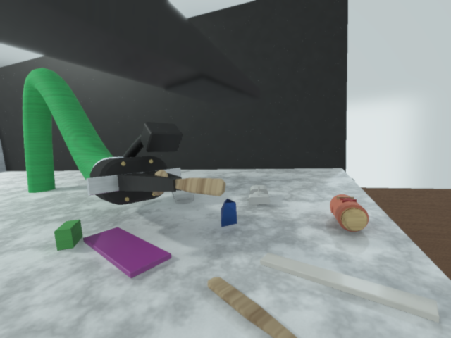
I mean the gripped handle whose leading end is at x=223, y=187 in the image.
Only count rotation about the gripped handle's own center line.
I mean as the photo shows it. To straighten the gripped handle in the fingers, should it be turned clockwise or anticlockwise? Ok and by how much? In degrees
anticlockwise, 17.9 deg

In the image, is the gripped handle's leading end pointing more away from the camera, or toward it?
toward
